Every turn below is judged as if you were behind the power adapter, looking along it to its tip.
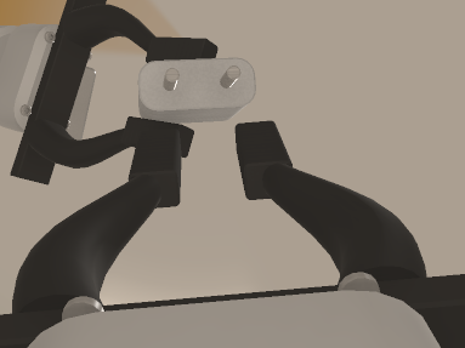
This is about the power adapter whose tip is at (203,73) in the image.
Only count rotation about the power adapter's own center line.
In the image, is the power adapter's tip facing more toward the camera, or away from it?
Toward

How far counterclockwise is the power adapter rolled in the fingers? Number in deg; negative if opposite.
-20
